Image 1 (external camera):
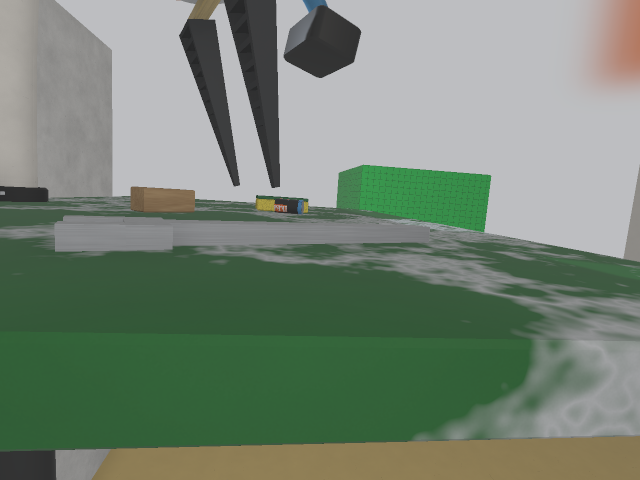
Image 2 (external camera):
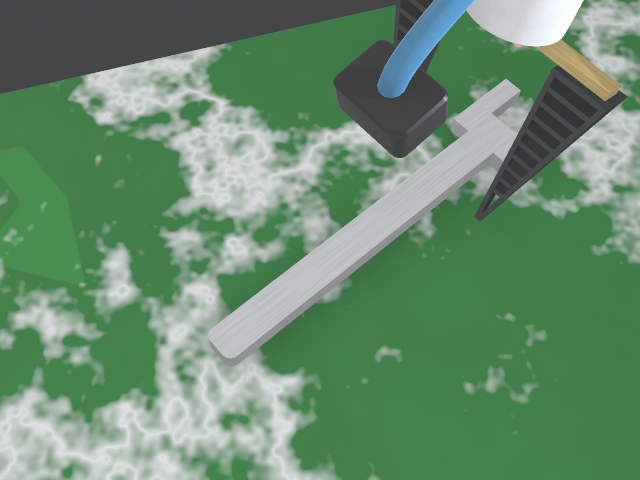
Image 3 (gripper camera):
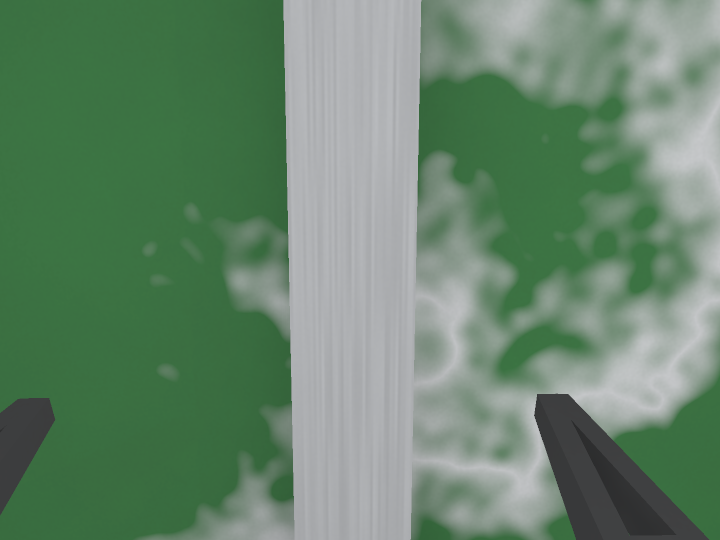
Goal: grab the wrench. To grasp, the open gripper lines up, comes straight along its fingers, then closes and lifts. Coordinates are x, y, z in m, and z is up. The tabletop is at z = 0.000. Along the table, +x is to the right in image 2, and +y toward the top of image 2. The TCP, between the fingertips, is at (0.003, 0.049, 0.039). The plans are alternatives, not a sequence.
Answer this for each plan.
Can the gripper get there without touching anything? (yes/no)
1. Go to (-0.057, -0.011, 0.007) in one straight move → yes
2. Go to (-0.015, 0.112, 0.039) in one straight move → yes
